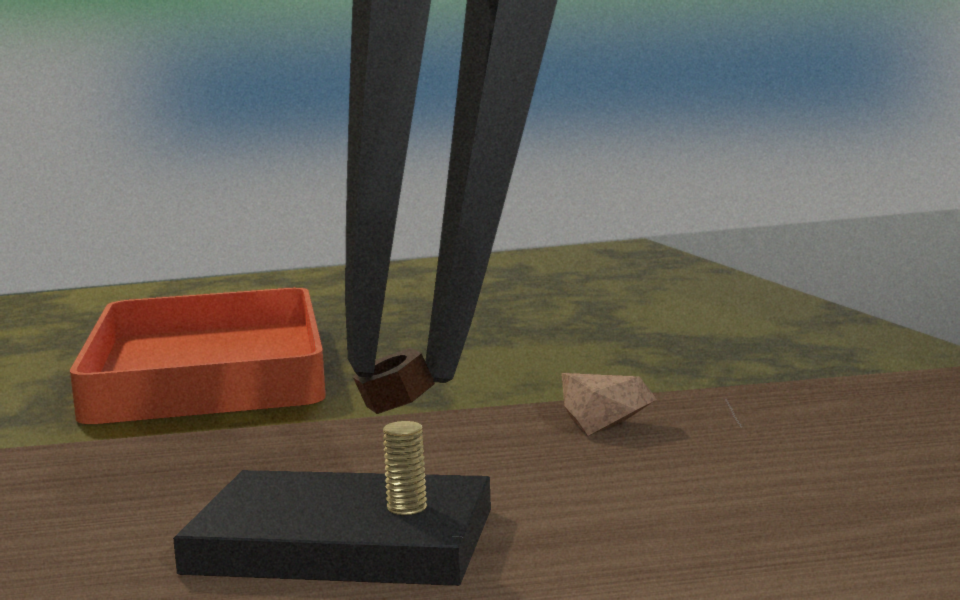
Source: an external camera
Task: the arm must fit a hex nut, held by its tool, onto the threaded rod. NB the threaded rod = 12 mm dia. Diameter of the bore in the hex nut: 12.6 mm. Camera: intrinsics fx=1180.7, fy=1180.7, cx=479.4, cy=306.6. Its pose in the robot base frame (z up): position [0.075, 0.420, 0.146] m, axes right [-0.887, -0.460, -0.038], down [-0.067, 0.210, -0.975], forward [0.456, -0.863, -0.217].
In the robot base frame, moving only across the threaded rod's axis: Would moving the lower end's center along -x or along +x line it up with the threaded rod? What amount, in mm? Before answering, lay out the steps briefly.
Move right ≈ 0.0 mm, along [-0.85, -0.53, 0.00]
Move to the far side ≈ -0.2 mm, along [0.53, -0.85, 0.00]
x: 0.0 × -0.85 + -0.2 × 0.53 = -0.1 mm
Answer: 0.1 mm -x
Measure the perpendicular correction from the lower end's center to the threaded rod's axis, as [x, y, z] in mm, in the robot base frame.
[-0.2, 0.2, 0.0]
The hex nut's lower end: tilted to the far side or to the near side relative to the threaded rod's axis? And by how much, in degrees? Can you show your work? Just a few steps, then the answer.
If it were straight, the hex nut would be seen about 73° from end-on
It's seen about 73° from end-on
Its top leans 73 - 73 = 0°
Answer: 0°
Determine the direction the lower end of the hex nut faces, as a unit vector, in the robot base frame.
[-0.28, -0.20, -0.94]
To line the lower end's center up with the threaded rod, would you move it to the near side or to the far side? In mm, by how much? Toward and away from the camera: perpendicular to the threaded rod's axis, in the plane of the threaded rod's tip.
0.2 mm to the near side
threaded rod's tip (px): [402, 426]
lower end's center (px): [400, 395]
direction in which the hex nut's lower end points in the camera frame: [0.38, 0.89, 0.25]
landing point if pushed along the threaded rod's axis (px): [402, 426]
